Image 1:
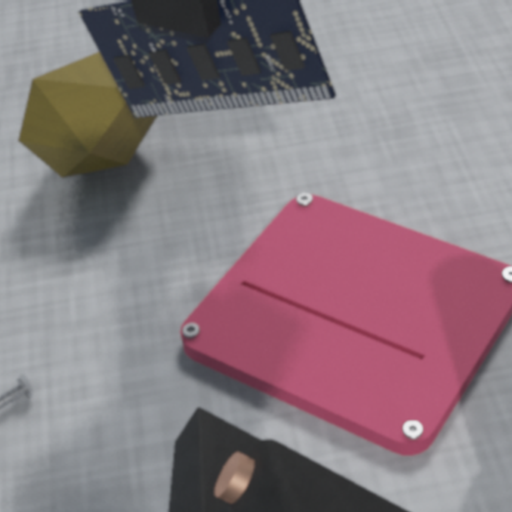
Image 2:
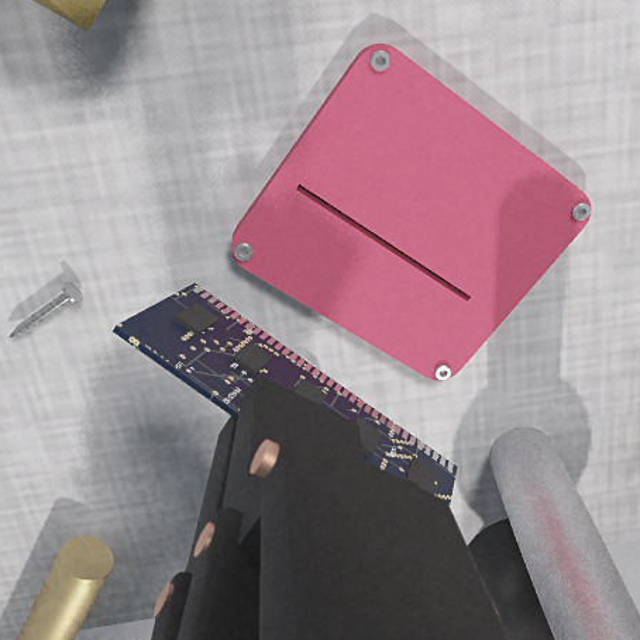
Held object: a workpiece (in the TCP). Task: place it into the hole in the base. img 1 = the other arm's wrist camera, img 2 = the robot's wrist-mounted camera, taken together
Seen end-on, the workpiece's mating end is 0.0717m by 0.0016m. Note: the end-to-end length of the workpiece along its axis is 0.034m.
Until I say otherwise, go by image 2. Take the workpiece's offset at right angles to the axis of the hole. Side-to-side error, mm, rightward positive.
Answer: -23.6 mm
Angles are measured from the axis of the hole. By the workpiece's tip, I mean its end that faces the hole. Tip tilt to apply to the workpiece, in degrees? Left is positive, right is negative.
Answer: +15°
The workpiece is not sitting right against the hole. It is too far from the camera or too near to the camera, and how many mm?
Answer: Too near to the camera, by 8.8 mm.
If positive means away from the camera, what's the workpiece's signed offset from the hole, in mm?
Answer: -8.8 mm
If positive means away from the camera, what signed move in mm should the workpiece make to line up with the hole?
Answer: +8.8 mm
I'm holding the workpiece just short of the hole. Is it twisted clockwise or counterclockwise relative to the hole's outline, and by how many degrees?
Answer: Counterclockwise, 4 degrees.
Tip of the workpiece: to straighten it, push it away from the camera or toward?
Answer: Toward
